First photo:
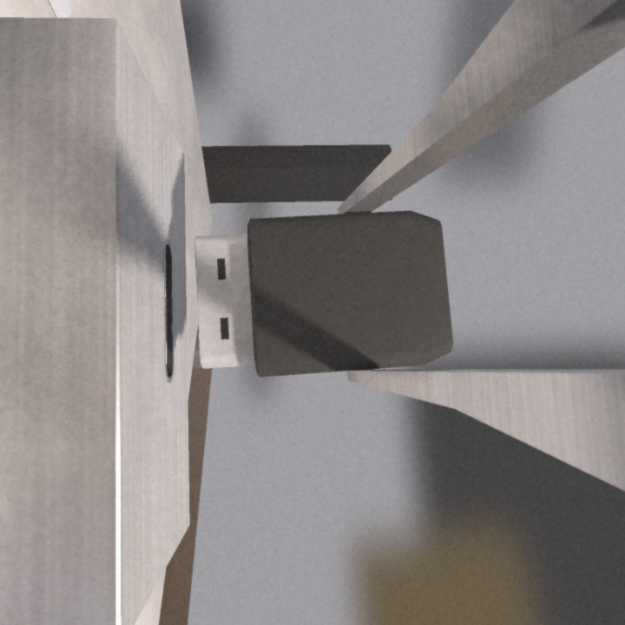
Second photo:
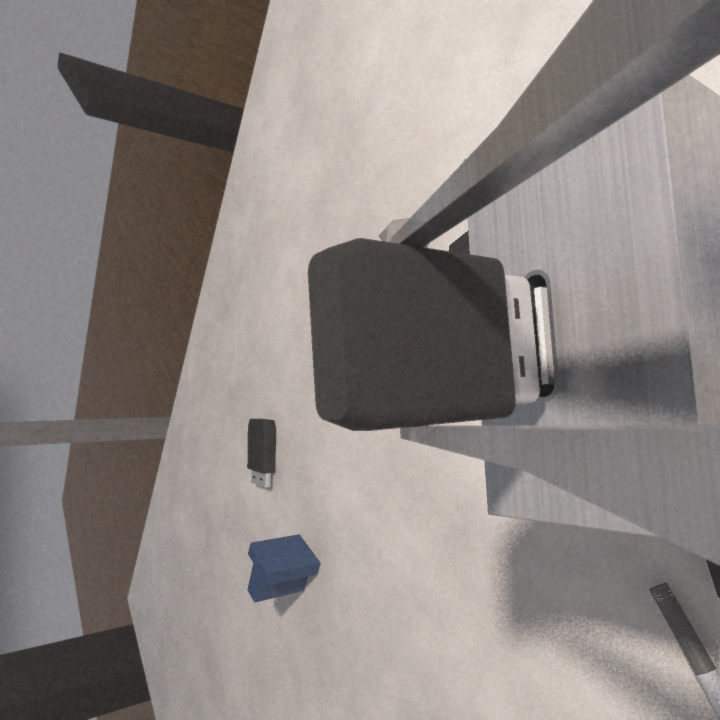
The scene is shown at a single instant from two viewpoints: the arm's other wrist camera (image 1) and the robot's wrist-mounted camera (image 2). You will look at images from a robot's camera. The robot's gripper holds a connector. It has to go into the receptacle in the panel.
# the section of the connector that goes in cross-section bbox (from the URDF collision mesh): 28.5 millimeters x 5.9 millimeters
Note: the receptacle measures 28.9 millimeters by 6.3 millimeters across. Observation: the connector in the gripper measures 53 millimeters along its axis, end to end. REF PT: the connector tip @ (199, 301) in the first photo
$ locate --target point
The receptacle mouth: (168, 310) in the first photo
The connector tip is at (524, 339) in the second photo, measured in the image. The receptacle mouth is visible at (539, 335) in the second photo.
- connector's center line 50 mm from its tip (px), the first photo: (428, 287)
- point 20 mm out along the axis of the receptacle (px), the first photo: (262, 307)
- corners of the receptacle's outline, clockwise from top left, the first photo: (164, 241), (171, 248), (172, 376), (166, 377)
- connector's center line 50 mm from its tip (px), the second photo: (339, 334)
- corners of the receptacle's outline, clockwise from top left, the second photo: (523, 278), (545, 272), (555, 395), (532, 397)
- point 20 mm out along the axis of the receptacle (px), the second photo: (480, 330)
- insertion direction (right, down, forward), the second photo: [0.81, 0.03, 0.58]
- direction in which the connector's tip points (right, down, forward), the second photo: [0.81, 0.00, 0.59]
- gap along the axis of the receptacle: 0.0066 m
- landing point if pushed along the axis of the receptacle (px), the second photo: (542, 341)
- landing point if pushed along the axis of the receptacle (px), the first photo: (167, 302)

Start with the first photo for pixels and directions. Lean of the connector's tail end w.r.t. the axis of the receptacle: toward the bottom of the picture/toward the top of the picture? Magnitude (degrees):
up, 2°

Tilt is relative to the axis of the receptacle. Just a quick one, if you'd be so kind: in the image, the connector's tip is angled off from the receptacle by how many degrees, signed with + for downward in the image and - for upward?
+2°

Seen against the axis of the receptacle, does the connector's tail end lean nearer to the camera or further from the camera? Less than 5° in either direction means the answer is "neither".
neither

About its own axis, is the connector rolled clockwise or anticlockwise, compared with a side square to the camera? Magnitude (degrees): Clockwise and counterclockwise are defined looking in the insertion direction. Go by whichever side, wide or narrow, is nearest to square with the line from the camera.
clockwise, 7°

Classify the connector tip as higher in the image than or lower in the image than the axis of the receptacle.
higher

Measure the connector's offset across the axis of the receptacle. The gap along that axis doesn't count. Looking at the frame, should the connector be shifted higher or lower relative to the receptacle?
Lower

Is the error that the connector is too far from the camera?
No
